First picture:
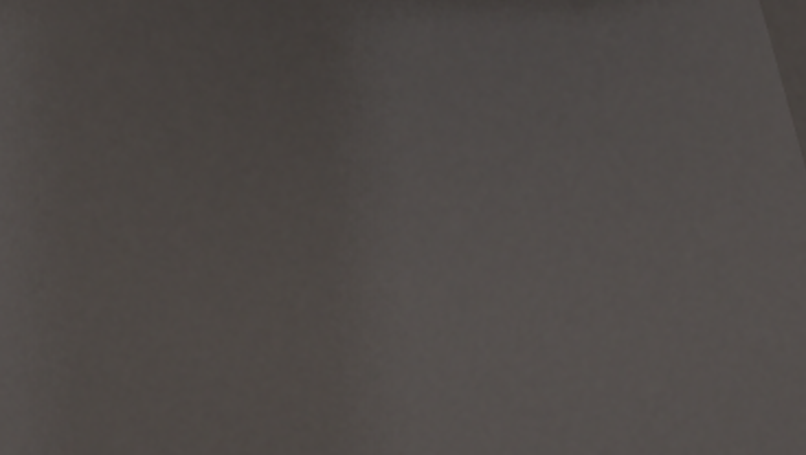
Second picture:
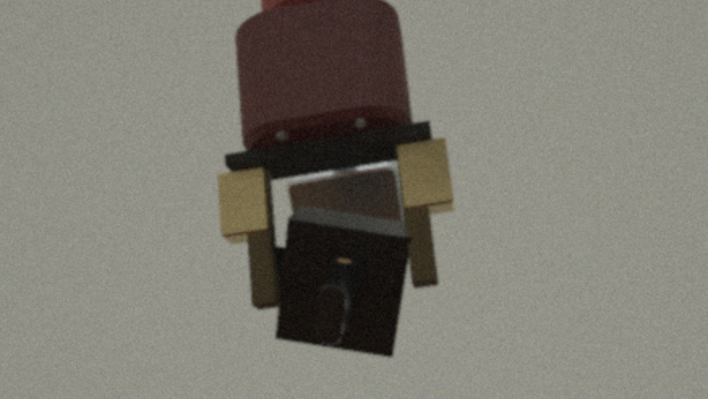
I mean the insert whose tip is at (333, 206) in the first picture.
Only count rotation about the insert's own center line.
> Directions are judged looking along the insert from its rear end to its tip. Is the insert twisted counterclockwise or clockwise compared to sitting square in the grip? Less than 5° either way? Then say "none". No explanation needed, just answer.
counterclockwise
